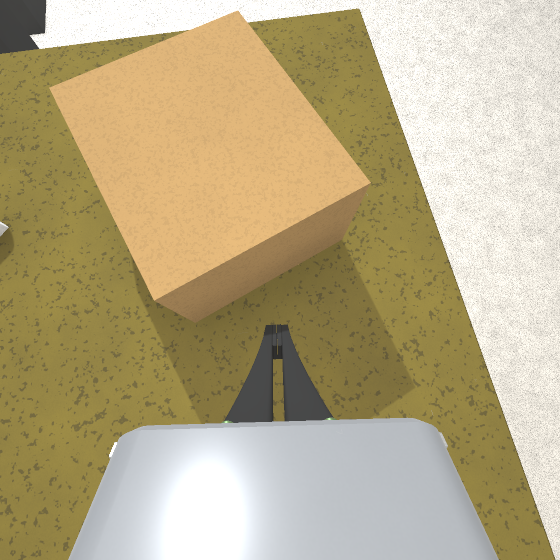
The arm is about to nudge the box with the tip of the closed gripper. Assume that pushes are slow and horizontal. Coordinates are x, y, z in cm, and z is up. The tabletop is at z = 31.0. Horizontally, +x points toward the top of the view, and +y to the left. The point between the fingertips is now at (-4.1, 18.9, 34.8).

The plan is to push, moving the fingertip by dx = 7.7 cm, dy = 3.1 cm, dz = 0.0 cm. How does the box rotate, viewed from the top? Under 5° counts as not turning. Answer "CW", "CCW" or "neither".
neither

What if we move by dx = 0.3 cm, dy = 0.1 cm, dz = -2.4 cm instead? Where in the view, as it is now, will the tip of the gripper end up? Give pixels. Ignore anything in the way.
(275, 330)

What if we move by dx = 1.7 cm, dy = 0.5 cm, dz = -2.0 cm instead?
(269, 306)

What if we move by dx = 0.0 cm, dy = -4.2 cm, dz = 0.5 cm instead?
(355, 329)

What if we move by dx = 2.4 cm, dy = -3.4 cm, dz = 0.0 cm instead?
(336, 288)

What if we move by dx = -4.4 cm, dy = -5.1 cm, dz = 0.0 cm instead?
(376, 418)

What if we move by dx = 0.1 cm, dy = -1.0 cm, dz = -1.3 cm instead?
(293, 330)
